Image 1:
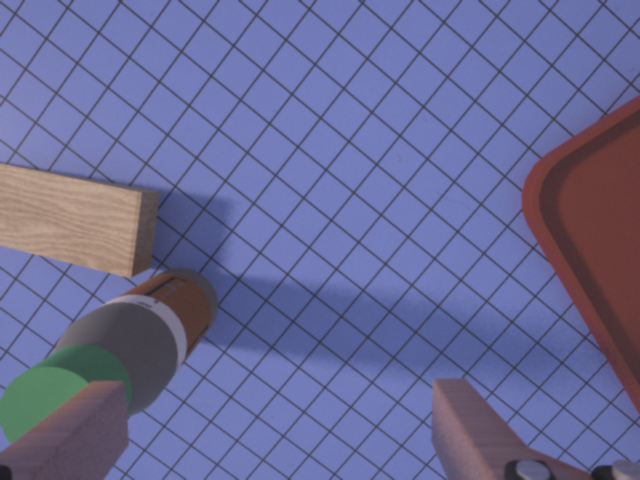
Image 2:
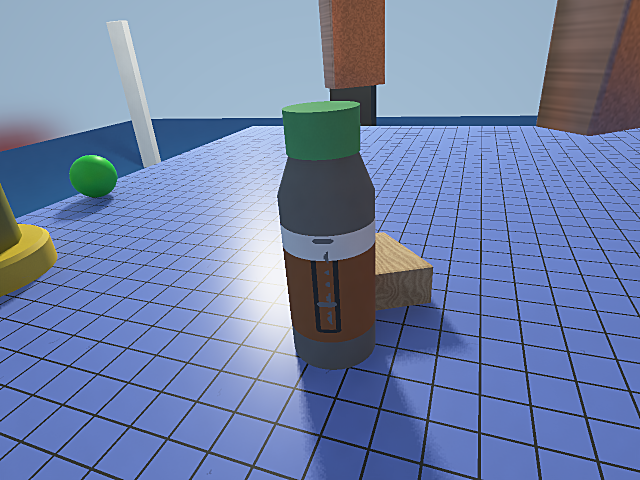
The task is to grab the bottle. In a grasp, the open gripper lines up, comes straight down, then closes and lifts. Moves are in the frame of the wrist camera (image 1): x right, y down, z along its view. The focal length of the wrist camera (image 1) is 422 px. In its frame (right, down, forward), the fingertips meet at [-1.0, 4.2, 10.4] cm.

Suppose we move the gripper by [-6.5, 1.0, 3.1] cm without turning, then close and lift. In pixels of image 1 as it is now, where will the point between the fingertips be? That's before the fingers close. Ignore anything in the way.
[86, 403]

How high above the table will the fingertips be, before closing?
8.4 cm

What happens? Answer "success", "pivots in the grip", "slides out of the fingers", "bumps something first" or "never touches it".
success

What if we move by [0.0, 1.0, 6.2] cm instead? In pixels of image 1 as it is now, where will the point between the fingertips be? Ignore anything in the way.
[294, 374]

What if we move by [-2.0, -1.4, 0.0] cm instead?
[197, 356]
